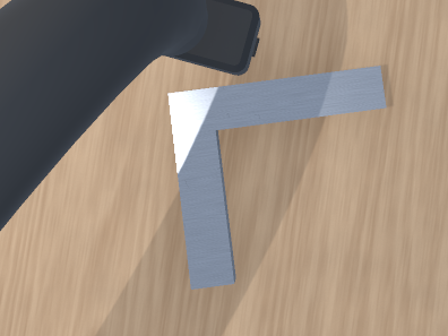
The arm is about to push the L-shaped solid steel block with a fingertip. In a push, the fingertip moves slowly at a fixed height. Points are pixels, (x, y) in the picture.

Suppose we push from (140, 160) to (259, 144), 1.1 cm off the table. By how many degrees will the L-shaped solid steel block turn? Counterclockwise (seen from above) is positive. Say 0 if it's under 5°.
0
